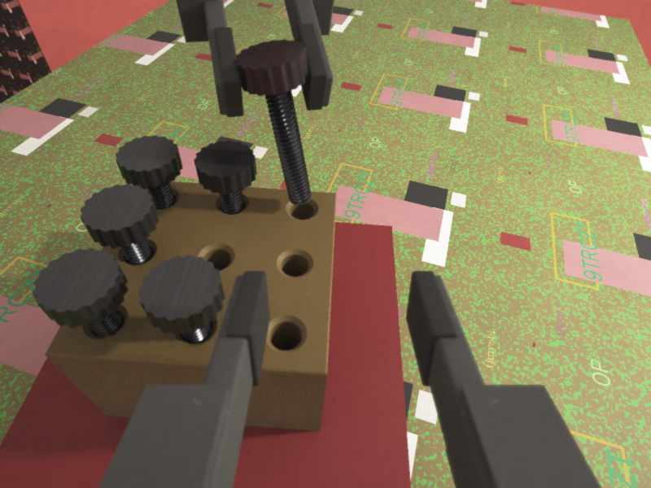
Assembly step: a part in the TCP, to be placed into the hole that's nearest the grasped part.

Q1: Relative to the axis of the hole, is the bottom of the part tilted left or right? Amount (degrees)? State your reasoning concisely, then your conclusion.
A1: Bottom at [300, 198]
50 mm back along its center line: [281, 109]
If it were straight, that would be at [300, 112]
The difference has a component of 19.2 px left
At about 2.31 px/mm, that's 19.2 / 2.31 = 8.3 mm
Its rear end leans asin(8.3 / 50) = 10° that way, so its bottom points right
=> 10 degrees right

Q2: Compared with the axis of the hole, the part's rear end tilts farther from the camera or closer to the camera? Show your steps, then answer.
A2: Bottom at [300, 198]
50 mm back along its center line: [281, 109]
If it were straight, that would be at [300, 112]
The difference has a component of 3.8 px farther from the camera
At about 1.25 px/mm, that's 3.8 / 1.25 = 3.0 mm
Its rear end leans asin(3.0 / 50) = 3° that way, so its bottom points closer to the camera
=> Farther

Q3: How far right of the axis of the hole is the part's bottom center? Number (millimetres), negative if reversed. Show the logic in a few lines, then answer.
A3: Bottom at [300, 198], hole at [302, 208]
Gap along the axis ≈ 6.9 mm
Pushed straight in, it lands at [300, 207]
Its miss has a component of 1.7 px left
Scale that way ≈ 1.87 px/mm
Offset = 1.7 / 1.87 = 0.9 mm
=> -0.9

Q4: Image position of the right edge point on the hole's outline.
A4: [314, 208]

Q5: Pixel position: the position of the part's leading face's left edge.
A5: [289, 199]

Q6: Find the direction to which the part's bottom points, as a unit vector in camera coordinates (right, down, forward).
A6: [0.12, 0.69, 0.71]

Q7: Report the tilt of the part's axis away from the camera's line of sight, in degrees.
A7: 52
